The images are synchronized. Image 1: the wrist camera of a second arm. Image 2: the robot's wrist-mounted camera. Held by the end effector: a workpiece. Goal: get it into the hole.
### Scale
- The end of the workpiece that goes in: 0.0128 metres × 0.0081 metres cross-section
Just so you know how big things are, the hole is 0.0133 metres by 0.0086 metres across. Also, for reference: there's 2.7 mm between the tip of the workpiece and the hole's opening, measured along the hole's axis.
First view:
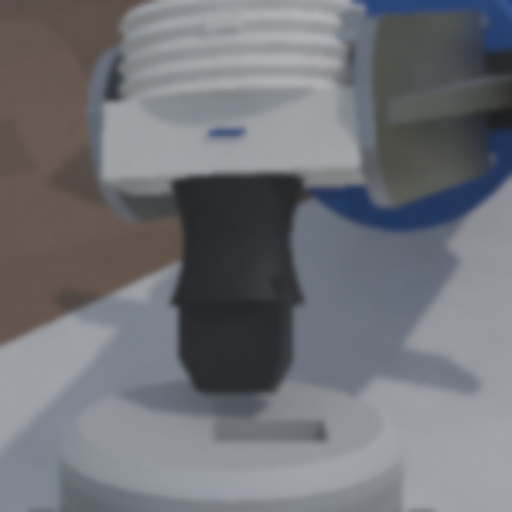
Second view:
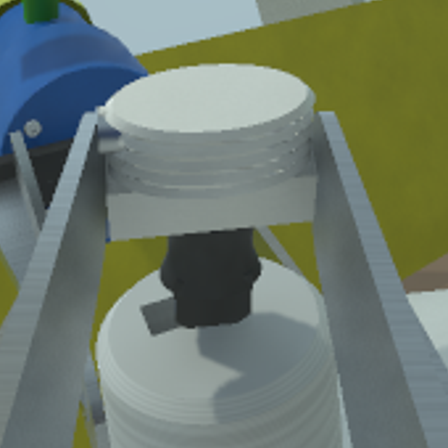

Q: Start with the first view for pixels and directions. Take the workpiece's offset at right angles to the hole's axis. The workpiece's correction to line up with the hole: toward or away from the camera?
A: Toward

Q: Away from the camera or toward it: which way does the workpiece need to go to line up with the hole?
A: toward

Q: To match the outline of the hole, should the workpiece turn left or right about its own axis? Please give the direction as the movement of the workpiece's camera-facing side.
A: right

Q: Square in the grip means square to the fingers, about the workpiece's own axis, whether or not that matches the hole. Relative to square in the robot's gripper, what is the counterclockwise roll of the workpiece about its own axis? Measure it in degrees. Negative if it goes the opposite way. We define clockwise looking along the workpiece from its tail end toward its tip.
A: 6

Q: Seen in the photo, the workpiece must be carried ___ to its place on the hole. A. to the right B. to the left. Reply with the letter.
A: A

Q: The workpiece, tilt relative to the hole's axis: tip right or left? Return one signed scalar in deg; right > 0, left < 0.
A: 0

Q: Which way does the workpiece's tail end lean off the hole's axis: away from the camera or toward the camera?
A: away

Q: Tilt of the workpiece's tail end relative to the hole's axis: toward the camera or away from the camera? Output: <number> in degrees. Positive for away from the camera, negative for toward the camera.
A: 17
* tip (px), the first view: [237, 393]
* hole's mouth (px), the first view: [269, 430]
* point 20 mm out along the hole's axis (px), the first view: [270, 262]
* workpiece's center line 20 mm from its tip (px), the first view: [237, 232]
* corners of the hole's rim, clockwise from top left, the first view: [213, 419], [323, 419], [329, 441], [212, 441]
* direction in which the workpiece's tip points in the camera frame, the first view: [0.00, 0.99, -0.10]
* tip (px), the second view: [210, 311]
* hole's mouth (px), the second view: [180, 310]
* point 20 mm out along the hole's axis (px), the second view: [168, 211]
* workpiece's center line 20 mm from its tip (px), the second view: [210, 232]
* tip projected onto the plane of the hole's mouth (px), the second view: [212, 325]
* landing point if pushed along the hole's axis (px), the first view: [237, 414]
